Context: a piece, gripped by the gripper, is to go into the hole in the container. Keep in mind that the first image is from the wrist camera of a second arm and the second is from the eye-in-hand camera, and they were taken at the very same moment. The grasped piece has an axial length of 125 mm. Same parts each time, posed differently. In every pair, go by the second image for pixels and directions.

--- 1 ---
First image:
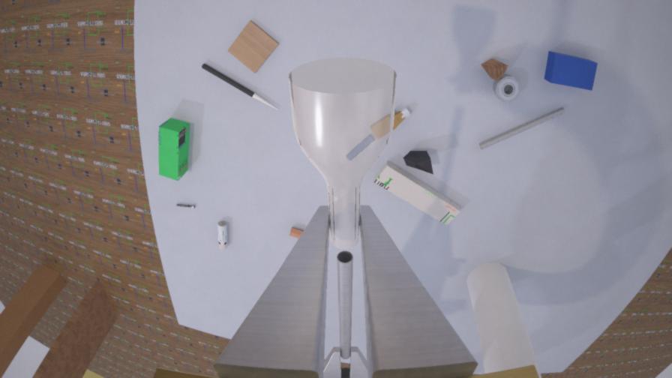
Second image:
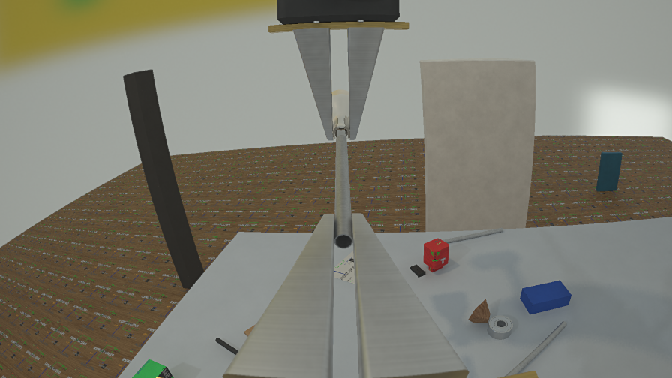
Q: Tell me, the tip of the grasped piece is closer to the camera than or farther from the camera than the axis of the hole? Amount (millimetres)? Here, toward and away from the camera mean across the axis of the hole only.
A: 0.0 mm
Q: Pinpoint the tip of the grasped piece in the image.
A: (341, 139)
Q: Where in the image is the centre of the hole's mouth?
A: (341, 133)
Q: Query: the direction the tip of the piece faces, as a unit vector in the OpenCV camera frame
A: [0.01, -0.48, 0.88]

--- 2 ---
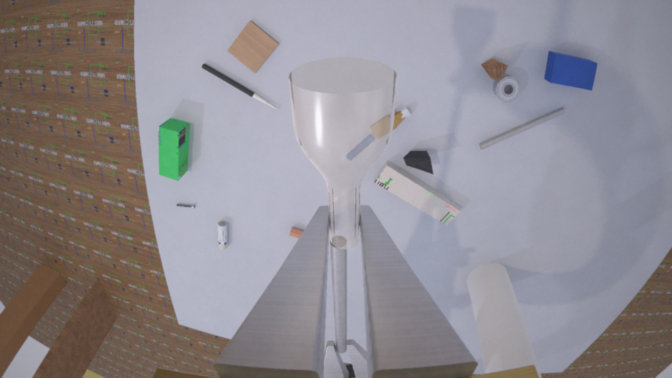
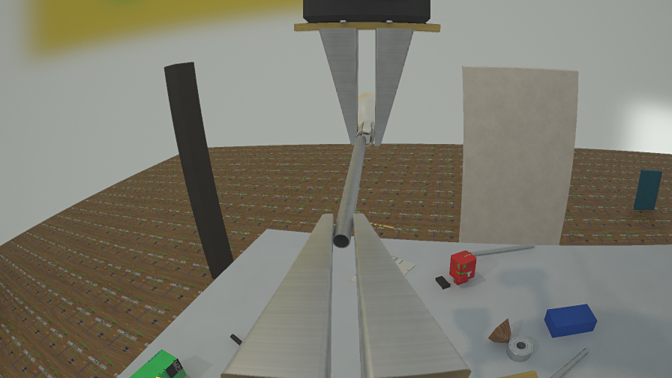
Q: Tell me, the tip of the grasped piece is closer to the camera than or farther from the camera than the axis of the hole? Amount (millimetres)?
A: Farther, 0.8 mm
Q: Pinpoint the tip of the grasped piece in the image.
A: (360, 140)
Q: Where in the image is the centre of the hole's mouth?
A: (365, 138)
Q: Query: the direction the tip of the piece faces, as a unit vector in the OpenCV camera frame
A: [0.13, -0.47, 0.87]

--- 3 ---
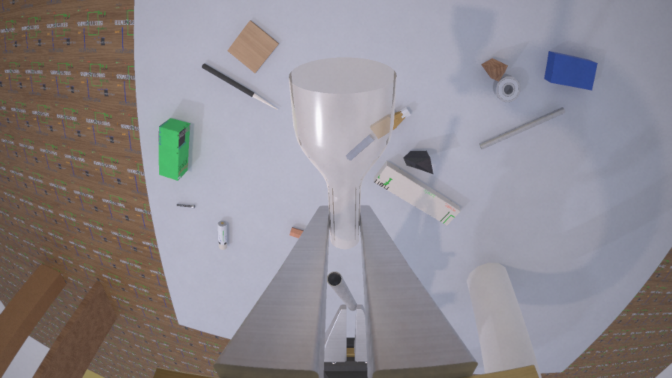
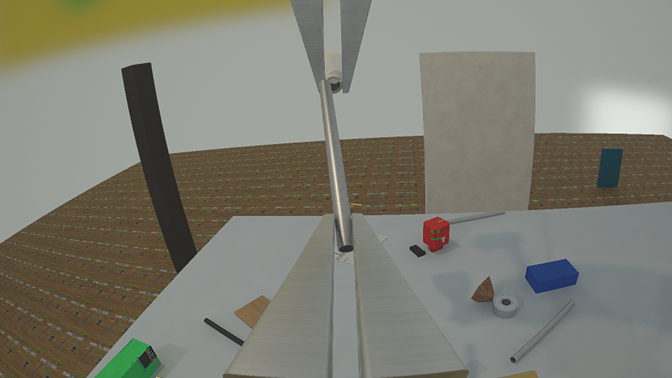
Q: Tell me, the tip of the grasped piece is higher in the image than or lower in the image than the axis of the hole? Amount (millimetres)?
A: Higher, 5.7 mm
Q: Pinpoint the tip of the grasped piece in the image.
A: (324, 84)
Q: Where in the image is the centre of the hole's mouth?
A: (333, 85)
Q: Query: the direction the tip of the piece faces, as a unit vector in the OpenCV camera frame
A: [-0.10, -0.79, 0.60]

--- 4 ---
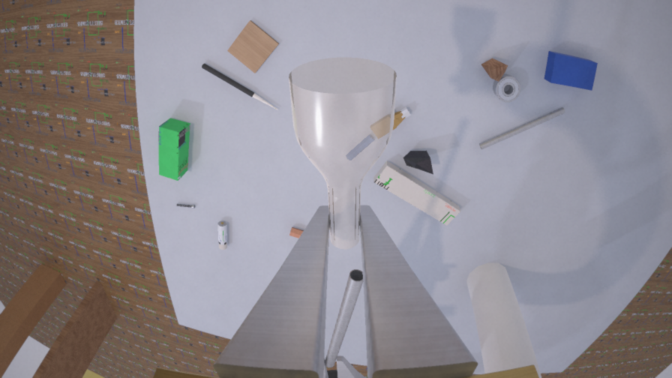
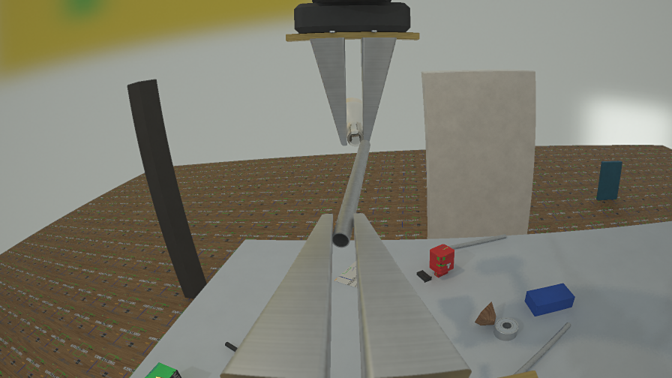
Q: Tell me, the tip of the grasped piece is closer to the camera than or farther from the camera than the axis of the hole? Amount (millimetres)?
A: Closer, 2.5 mm
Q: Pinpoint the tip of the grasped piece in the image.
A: (365, 144)
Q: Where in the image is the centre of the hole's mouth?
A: (355, 138)
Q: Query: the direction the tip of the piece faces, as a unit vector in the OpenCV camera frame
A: [0.16, -0.44, 0.88]

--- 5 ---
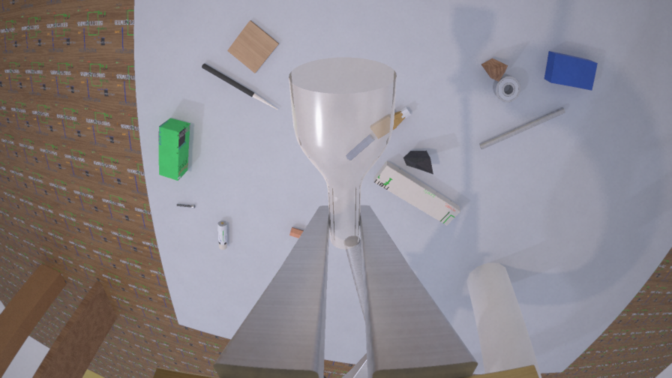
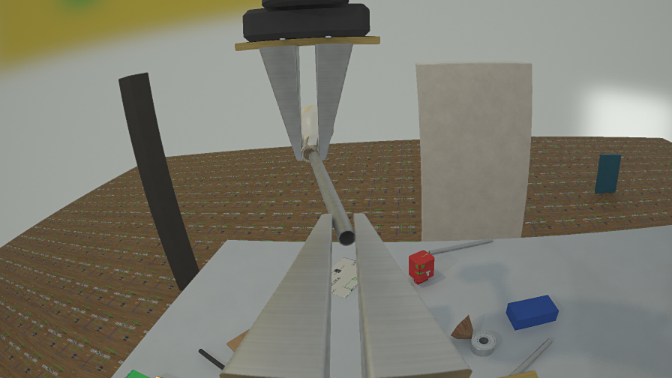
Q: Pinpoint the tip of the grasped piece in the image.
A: (314, 156)
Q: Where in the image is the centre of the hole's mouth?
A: (309, 154)
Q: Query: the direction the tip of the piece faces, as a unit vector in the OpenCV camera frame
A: [-0.18, -0.36, 0.91]

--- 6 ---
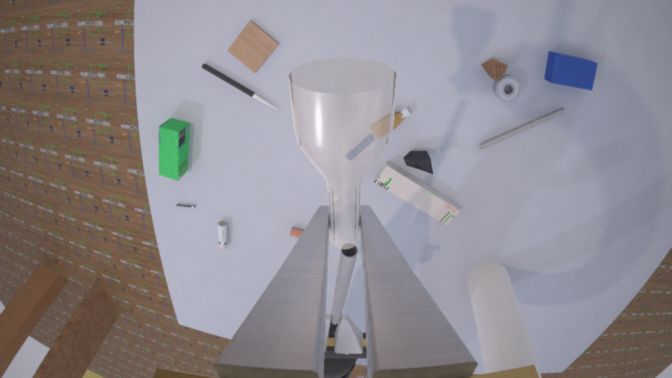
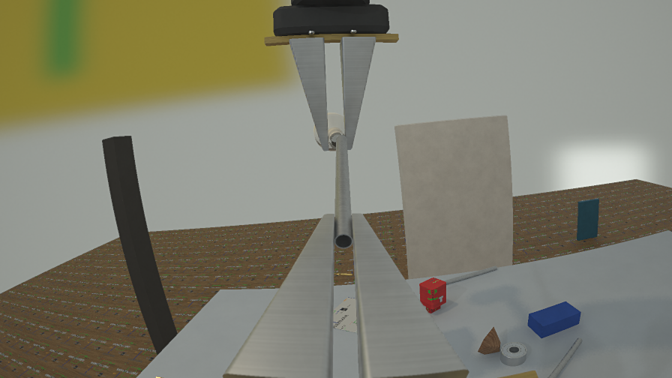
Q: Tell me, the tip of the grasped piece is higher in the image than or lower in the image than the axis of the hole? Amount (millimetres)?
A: Higher, 1.7 mm
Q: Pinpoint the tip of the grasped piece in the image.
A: (341, 139)
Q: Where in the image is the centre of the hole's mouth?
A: (337, 140)
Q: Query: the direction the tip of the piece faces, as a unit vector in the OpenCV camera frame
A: [0.01, -0.48, 0.88]
